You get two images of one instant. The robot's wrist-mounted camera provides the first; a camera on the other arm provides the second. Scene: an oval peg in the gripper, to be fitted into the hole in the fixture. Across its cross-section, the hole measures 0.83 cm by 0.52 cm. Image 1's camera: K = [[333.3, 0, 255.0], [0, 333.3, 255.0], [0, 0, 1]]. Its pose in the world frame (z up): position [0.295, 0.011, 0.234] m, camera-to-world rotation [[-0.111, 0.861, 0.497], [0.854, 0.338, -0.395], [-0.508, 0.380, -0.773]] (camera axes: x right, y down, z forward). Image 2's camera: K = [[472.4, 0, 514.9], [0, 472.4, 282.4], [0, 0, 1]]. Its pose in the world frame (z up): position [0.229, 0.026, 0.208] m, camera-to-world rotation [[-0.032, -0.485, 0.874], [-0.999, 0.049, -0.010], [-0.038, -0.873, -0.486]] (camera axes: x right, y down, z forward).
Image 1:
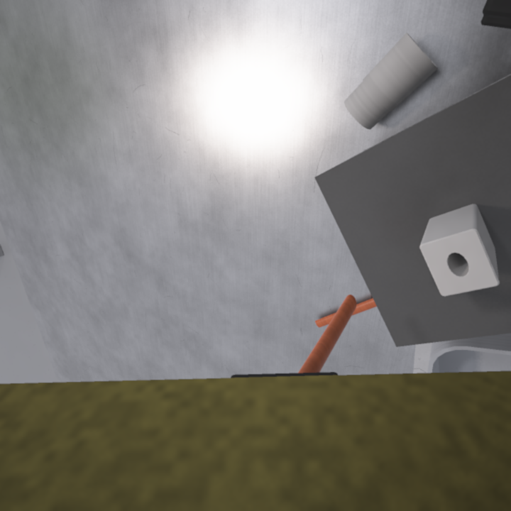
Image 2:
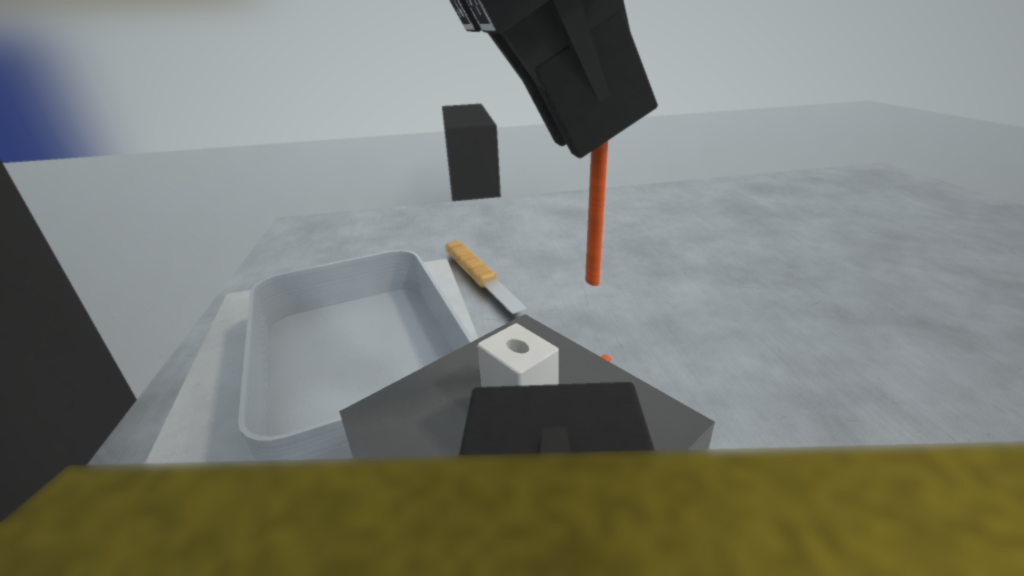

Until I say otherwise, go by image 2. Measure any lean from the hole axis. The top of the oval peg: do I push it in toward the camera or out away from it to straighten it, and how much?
In toward the camera, 2 degrees
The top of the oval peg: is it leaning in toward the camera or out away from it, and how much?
Out away from the camera, 2 degrees
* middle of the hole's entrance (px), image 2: [517, 345]
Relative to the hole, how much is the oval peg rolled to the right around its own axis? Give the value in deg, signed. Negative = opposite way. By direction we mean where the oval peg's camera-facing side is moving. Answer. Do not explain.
-27
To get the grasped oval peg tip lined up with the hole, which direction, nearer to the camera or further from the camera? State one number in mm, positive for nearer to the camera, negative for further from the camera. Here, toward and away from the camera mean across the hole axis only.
26.0
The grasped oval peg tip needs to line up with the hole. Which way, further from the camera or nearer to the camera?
nearer
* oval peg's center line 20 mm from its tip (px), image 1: [330, 336]
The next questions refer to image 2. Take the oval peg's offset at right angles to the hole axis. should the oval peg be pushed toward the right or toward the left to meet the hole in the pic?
toward the left
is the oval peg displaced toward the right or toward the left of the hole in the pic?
toward the right
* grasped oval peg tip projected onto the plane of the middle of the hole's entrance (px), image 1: [356, 293]
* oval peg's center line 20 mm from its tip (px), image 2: [595, 223]
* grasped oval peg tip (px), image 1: [350, 303]
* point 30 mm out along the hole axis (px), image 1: [453, 315]
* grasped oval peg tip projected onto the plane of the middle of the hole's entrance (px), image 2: [591, 300]
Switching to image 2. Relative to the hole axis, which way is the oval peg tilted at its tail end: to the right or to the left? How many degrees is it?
0°
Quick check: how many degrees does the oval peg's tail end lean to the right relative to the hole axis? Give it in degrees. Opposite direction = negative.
0
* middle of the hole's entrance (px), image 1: [457, 264]
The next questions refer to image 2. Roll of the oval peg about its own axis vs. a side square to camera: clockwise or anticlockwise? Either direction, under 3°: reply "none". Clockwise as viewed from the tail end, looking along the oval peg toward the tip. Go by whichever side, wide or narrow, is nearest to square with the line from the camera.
anticlockwise
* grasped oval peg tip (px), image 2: [592, 281]
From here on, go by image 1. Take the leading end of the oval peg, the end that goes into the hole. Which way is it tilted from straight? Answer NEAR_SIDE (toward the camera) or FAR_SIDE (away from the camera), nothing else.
NEAR_SIDE
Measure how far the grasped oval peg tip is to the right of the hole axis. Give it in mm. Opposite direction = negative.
-26.1
